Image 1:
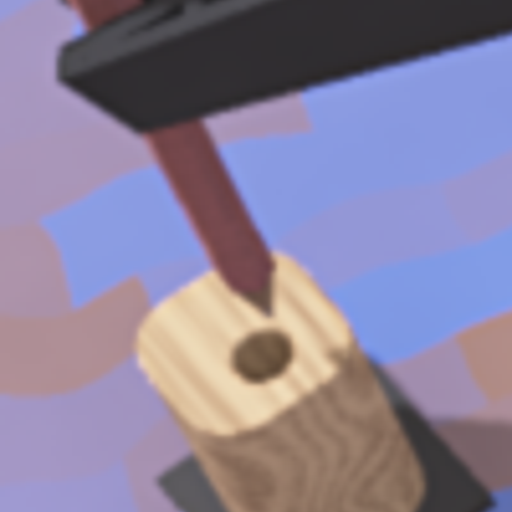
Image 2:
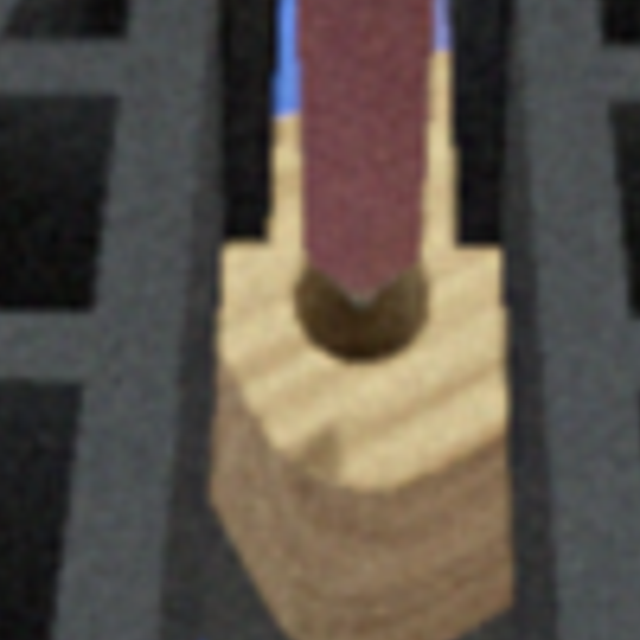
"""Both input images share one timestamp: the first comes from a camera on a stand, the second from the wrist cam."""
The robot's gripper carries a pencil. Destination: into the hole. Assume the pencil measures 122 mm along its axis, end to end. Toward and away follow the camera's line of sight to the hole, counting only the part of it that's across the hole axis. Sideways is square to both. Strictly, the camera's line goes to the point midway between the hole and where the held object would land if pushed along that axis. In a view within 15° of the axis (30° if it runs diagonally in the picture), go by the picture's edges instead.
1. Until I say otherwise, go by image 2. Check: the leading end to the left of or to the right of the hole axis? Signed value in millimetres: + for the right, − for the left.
0.0

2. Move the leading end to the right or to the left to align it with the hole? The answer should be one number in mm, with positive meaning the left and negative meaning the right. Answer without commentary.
0.0

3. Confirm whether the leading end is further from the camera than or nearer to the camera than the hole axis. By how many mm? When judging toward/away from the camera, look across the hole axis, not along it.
4.3 mm nearer

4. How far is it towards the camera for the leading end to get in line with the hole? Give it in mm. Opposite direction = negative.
-4.3
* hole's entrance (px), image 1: (263, 355)
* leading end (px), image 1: (270, 316)
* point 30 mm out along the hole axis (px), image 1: (210, 256)
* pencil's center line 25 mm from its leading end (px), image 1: (226, 232)
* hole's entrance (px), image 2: (361, 297)
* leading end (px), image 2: (362, 298)
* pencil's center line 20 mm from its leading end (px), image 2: (363, 190)
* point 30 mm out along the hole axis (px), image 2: (362, 135)
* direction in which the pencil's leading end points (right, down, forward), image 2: [0.00, 0.56, 0.83]
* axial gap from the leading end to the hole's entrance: 10.7 mm
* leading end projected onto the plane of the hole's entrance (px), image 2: (361, 350)
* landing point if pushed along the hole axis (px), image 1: (288, 350)

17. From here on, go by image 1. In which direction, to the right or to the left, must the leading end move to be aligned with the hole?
left

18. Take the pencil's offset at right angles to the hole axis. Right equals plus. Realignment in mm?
-4.0 mm

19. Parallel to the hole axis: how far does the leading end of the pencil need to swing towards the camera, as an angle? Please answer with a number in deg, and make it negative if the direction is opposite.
0.0

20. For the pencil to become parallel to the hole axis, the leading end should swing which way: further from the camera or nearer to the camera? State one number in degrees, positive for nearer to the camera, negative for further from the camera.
0.0
